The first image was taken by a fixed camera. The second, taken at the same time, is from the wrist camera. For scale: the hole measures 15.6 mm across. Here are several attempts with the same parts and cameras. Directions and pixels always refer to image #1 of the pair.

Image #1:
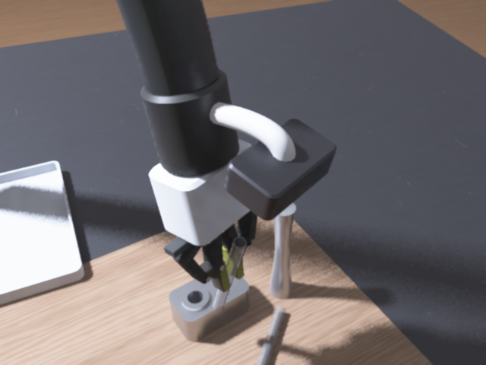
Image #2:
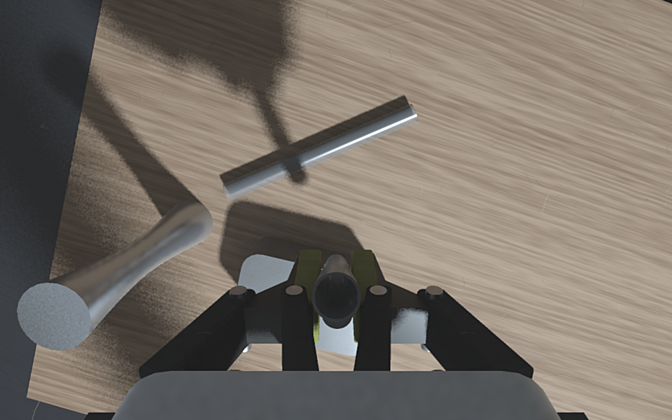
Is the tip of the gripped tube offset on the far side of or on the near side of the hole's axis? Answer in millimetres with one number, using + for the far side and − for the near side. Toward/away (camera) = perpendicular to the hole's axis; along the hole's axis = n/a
-23.8
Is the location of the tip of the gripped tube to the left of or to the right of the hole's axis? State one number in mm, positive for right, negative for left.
+20.5

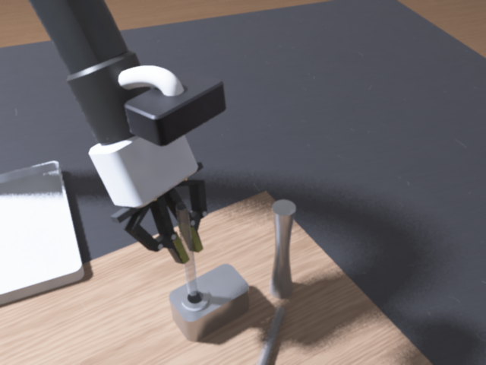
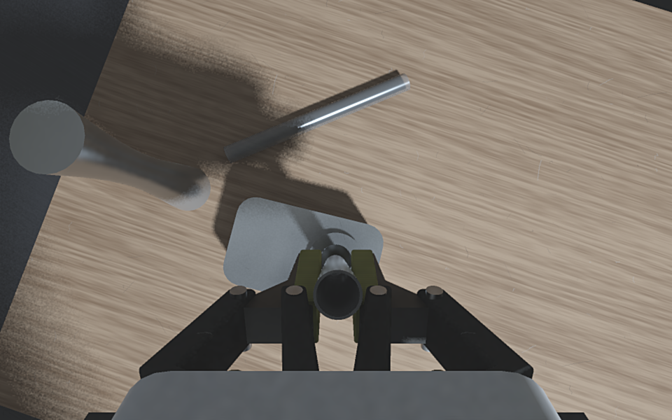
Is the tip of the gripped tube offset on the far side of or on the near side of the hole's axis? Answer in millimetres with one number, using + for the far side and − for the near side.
+1.6
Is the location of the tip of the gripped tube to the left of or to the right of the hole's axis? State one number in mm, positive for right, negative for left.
-1.2

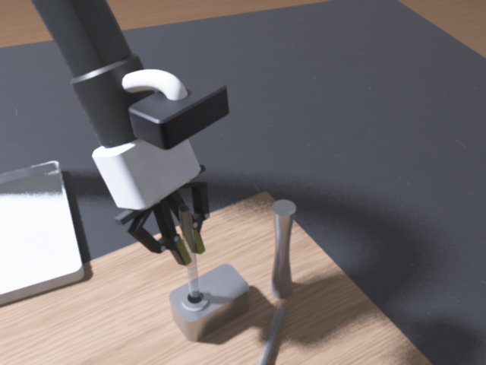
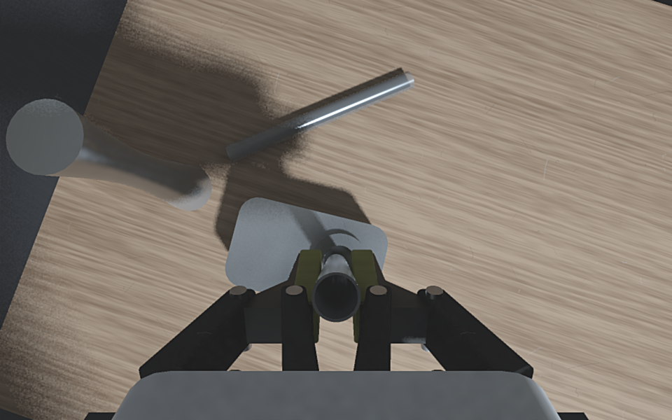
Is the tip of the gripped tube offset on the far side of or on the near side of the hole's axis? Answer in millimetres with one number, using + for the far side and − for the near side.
+1.8
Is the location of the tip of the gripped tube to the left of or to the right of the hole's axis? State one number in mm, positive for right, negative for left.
+0.4

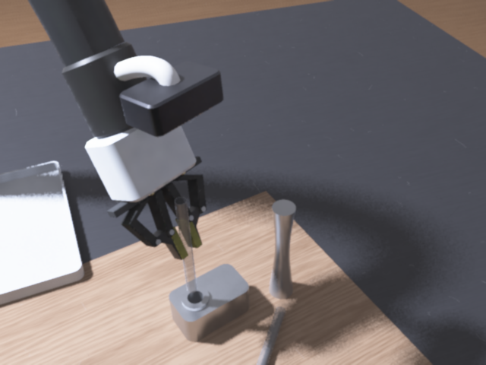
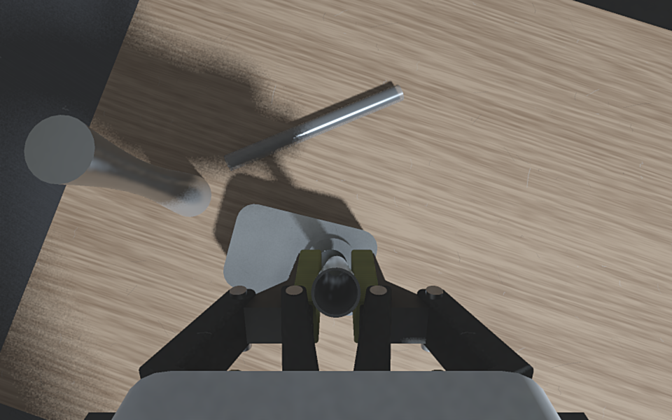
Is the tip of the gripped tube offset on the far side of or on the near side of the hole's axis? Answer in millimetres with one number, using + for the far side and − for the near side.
-1.5
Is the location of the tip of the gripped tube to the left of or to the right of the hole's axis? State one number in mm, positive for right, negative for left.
-2.0

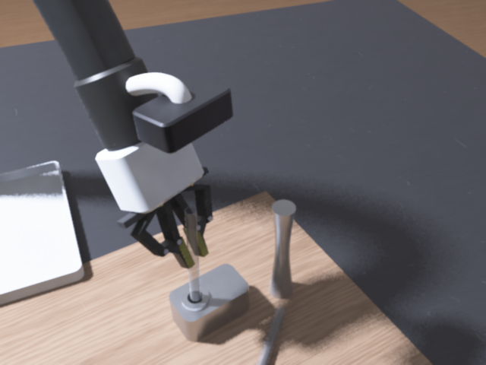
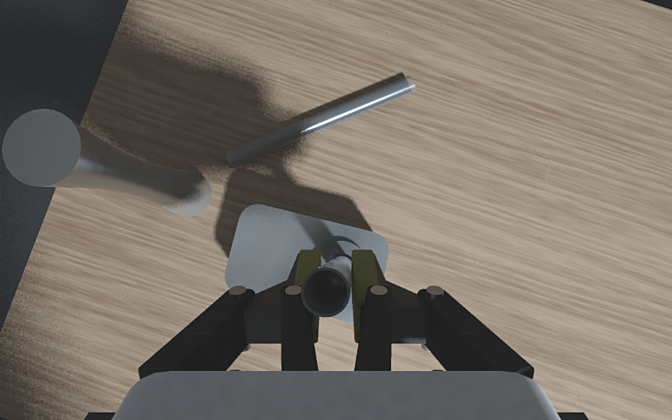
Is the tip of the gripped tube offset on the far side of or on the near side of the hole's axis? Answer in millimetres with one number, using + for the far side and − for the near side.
-1.6
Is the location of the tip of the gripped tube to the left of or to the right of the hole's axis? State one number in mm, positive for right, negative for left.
+0.3

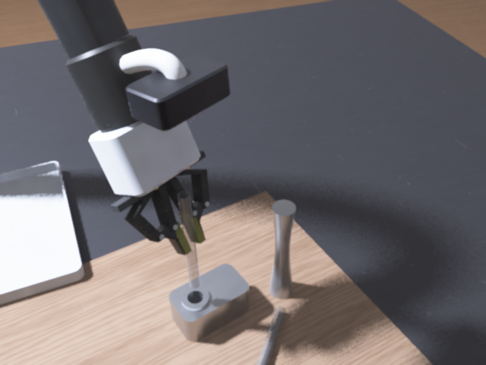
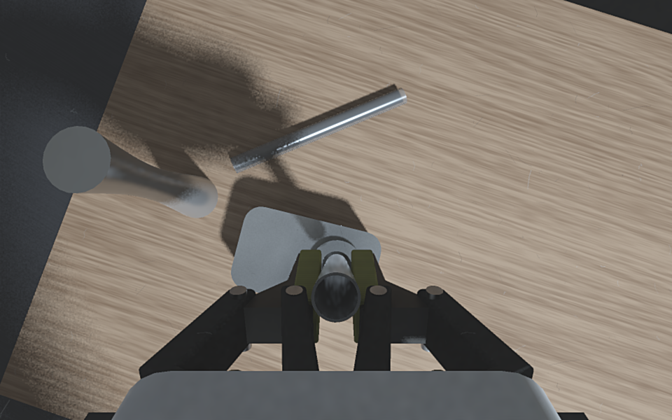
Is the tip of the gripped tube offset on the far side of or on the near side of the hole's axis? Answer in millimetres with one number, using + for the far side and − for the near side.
-1.6
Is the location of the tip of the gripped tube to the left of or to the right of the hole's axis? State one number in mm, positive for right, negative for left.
+1.3
